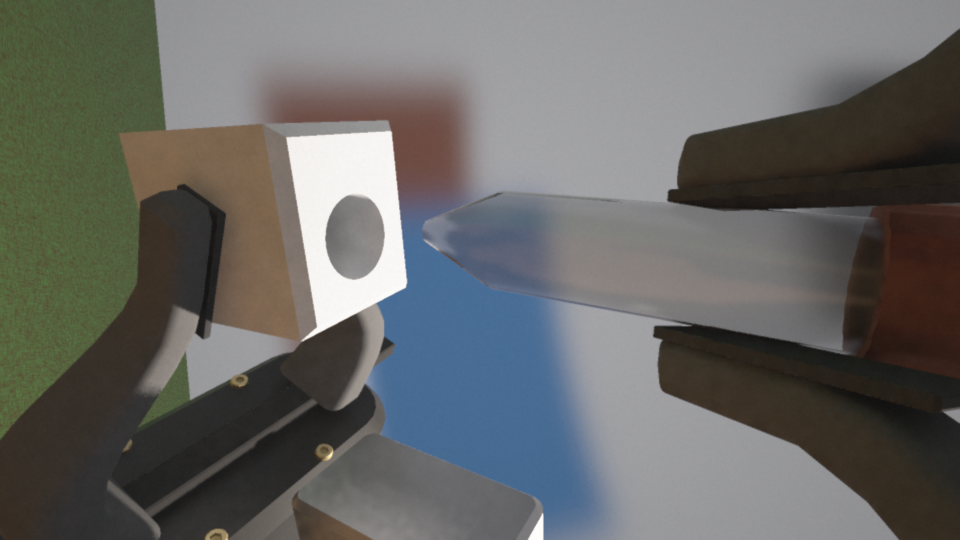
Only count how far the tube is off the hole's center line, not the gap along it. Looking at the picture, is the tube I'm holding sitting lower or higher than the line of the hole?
higher
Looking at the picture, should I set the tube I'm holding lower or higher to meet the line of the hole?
lower
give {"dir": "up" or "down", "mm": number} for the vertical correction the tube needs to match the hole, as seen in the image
{"dir": "down", "mm": 2}
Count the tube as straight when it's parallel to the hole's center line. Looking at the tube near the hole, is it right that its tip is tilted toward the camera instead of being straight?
No
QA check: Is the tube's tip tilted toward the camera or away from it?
The tip is tilted 2° away from the camera.
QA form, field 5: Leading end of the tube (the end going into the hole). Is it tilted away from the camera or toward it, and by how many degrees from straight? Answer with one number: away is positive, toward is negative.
2°
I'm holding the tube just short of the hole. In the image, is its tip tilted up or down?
Up
